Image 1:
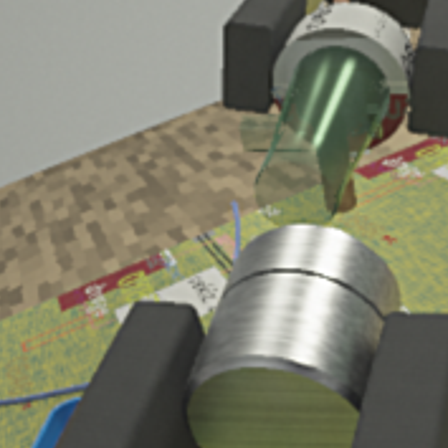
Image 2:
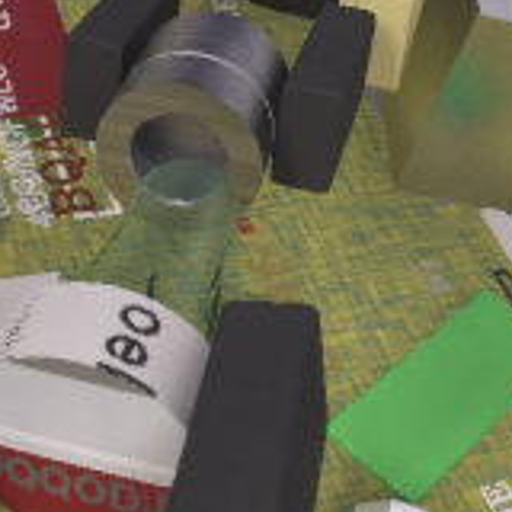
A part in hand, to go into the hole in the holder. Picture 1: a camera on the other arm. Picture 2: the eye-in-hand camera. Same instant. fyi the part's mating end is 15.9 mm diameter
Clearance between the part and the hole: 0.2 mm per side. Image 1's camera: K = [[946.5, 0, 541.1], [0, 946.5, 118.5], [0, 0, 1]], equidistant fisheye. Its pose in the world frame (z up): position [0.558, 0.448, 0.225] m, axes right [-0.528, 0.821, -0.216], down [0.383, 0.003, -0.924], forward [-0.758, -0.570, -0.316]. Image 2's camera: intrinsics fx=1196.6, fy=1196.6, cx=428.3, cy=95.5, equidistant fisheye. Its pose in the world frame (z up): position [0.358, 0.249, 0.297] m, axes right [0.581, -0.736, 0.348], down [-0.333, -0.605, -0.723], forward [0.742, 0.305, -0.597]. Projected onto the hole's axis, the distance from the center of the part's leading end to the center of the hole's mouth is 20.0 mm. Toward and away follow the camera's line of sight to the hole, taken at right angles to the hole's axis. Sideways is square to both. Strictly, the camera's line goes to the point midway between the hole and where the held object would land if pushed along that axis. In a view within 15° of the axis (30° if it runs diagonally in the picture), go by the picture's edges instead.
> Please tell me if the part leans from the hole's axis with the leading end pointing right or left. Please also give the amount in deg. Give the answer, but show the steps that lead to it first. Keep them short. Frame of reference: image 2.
Leading end at (191, 203)
50 mm back along its center line: (88, 434)
If it were straight, that would be at (98, 435)
The difference has a component of 9.3 px left
At about 8.71 px/mm, that's 9.3 / 8.71 = 1.1 mm
Its tail end leans asin(1.1 / 50) = 1° that way, so its leading end points right
Answer: right, 1°
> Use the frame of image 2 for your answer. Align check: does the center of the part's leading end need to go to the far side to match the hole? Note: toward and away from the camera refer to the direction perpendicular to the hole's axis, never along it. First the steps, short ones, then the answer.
Image 2: leading end at (191, 203), hole at (177, 161)
Image 1: leading end at (295, 198), hole at (315, 295)
Let g be the gap along the axis, d the offset away from image 2's camera, and s the offset to the right in image 2
s ≈ 4.7 mm
In image 2 it looks 4.8 mm out along the axis: 0.56 g + 0.83 d - 0.02 s = 4.8
In image 1 it looks 15.7 mm out along the axis: 0.67 g - 0.59 d - 0.45 s = 15.7
Solving: g = 19.9 mm, d = -7.6 mm
Answer: yes
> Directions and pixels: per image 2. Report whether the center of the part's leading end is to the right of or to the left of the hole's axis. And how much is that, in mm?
right, 4.7 mm
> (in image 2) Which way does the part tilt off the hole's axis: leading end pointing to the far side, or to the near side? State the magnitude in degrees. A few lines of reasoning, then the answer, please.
If it were straight, the part would be seen about 35° from end-on
It's seen about 36° from end-on
Its tail end leans 36 - 35 = 1° to the far side, so its leading end points to the near side
Answer: near side, 1°
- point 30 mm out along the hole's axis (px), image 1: (344, 194)
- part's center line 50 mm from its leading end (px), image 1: (347, 73)
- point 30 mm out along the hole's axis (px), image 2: (129, 265)
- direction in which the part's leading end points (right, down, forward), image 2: [0.08, -0.46, 0.89]
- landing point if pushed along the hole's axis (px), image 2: (219, 137)
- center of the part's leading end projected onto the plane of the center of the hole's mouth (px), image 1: (270, 267)
